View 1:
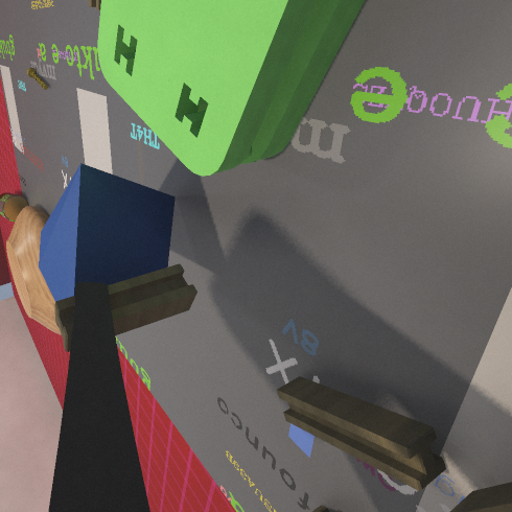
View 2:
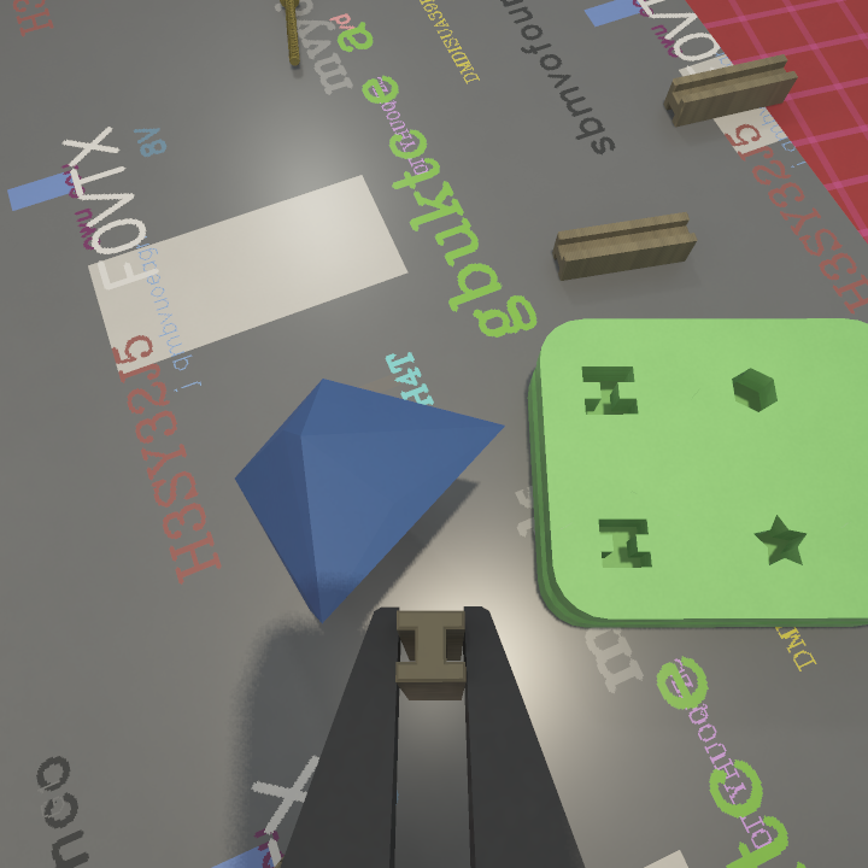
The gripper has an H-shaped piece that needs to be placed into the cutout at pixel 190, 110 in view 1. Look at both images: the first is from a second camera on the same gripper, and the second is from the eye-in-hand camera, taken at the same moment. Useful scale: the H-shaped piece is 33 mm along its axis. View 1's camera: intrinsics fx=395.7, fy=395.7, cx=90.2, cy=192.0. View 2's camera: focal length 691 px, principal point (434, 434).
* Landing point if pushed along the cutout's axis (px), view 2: (435, 674)
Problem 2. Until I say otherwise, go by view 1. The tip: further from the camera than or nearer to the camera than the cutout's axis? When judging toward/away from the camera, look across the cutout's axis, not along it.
Further
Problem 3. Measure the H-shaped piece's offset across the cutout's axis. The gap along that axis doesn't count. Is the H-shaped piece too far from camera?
Yes
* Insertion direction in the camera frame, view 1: [0.90, -0.26, 0.35]
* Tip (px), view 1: (185, 286)
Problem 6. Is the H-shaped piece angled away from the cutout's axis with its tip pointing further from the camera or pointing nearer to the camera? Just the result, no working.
Nearer
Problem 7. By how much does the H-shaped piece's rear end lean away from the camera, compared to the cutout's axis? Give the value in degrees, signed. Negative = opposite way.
4
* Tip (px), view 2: (435, 673)
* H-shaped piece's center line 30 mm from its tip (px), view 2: (431, 648)
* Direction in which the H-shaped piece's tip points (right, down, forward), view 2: [0.02, 0.42, 0.91]
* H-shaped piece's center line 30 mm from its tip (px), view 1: (72, 323)
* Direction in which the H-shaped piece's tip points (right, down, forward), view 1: [0.94, -0.21, 0.28]
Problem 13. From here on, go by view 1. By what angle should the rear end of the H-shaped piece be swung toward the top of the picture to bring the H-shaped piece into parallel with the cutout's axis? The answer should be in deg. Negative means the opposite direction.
-3
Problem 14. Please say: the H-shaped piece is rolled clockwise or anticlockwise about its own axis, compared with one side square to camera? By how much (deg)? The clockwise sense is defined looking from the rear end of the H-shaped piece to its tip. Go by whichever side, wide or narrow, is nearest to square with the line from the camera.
Anticlockwise, 25 degrees
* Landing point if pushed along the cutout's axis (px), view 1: (208, 277)
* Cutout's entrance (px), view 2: (624, 542)
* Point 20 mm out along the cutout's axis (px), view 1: (113, 127)
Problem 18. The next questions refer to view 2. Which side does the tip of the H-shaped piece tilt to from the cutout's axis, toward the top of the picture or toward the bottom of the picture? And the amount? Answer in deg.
Down, 5 degrees
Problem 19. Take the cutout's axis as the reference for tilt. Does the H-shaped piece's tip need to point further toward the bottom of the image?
No
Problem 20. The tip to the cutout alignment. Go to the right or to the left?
Right
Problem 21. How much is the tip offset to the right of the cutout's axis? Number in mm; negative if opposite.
-35.8
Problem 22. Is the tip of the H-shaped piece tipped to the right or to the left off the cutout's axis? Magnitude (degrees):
Right, 1 degree
